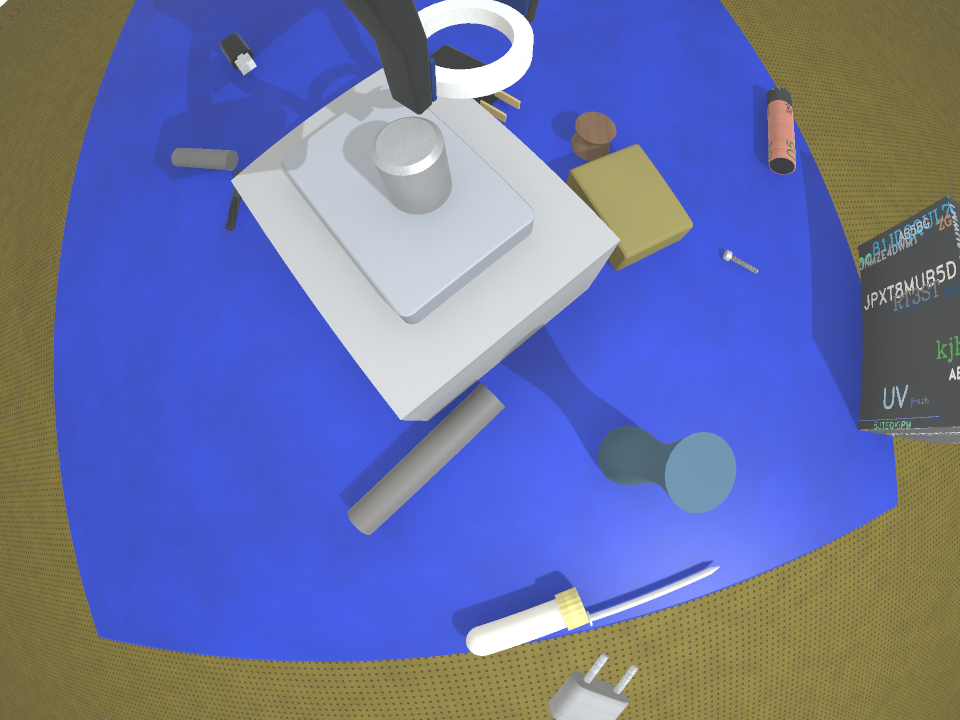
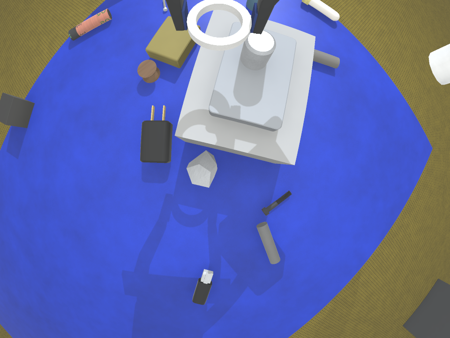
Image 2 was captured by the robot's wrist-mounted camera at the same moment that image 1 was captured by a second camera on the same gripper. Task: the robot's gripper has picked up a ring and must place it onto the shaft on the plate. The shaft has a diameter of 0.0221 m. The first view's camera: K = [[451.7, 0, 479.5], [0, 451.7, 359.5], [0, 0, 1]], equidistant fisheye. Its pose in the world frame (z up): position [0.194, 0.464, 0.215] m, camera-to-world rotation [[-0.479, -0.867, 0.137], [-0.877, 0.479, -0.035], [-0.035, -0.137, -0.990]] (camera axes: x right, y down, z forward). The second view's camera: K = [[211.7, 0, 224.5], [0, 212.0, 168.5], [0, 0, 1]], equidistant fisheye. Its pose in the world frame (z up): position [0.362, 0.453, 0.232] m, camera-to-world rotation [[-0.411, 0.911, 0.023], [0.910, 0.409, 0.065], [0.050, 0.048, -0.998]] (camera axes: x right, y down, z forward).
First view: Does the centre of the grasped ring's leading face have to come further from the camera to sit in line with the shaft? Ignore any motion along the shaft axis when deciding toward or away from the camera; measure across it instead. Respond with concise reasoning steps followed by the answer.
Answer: The first view: leading end at [465, 52], shaft at [405, 141]
The second view: leading end at [219, 25], shaft at [261, 40]
Let g be the gap along the axis, d the offset away from the first view's camera, and s the offset to the right in the first view
s ≈ 21.8 mm
In the first view it looks 21.1 mm out along the axis: 0.61 g + 0.79 d - 0.1 s = 21.1
In the second view it looks 0.1 mm out along the axis: 0.56 g - 0.77 d + 0.31 s = 0.1
Solving: g = 13.9 mm, d = 18.7 mm
So: No
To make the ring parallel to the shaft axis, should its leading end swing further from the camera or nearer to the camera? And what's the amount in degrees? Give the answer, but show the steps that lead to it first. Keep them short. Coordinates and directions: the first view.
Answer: If it were straight, the ring would be seen about 47° from end-on
It's seen about 46° from end-on
Its upper end leans 47 - 46 = 1° nearer to the camera, so its leading end points further from the camera
So: Nearer, 1 degree
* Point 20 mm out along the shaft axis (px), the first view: [392, 98]
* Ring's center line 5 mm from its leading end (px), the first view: [464, 40]
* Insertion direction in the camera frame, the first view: [0.04, 0.14, 0.99]
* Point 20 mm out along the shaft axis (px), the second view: [267, 24]
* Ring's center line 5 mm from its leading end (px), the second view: [219, 21]
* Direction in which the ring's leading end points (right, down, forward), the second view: [-0.07, -0.04, 1.00]
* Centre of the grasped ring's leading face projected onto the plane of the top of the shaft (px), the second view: [218, 37]
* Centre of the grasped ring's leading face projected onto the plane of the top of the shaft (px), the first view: [468, 82]
